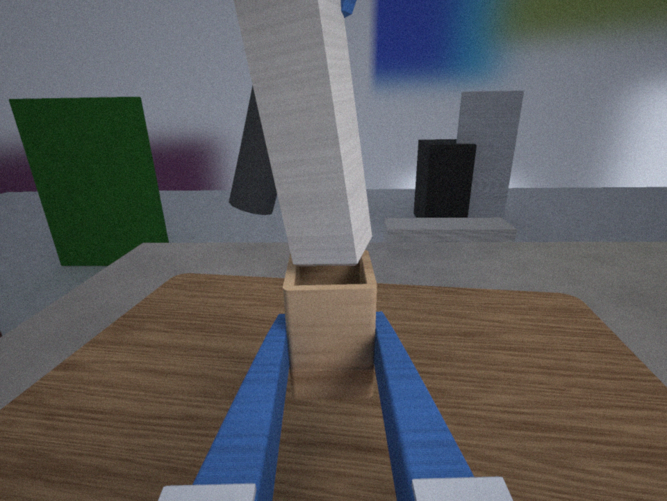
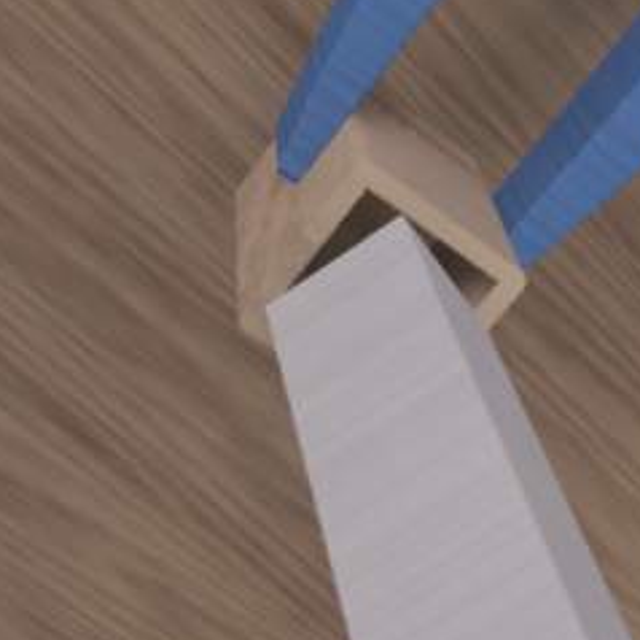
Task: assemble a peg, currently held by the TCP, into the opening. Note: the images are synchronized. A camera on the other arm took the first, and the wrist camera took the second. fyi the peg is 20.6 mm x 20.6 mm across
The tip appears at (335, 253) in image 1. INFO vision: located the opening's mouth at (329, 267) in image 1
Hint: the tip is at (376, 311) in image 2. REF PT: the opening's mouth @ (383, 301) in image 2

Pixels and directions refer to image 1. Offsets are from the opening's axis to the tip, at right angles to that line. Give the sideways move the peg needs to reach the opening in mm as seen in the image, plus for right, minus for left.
-1.8 mm
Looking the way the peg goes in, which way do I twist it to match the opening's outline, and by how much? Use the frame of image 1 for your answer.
Counterclockwise, 19°
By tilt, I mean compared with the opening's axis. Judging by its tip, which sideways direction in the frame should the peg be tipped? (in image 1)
Left
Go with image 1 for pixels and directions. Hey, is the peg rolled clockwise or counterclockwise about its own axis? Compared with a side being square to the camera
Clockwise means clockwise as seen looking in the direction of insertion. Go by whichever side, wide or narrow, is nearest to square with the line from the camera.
Clockwise
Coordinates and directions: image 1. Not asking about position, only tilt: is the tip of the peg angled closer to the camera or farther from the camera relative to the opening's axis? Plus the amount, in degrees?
1° closer
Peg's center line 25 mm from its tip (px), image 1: (321, 177)
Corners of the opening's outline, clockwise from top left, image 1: (298, 254), (360, 253), (366, 283), (293, 285)
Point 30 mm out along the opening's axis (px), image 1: (327, 177)
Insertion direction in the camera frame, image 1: [0.01, 0.91, 0.41]
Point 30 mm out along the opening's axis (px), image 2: (409, 415)
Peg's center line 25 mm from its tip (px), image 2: (418, 426)
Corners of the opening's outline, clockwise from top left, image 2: (367, 190), (499, 283), (398, 402), (266, 319)
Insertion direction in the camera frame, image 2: [-0.17, -0.54, 0.83]
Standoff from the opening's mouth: 5.2 mm
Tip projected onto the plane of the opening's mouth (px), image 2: (372, 294)
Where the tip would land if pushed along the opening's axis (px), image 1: (335, 267)
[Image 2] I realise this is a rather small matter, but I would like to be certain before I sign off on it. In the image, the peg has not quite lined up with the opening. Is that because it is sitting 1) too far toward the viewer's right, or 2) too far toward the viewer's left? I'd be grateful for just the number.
2
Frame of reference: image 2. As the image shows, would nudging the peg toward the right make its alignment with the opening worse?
No
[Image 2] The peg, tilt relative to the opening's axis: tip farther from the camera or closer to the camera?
Closer
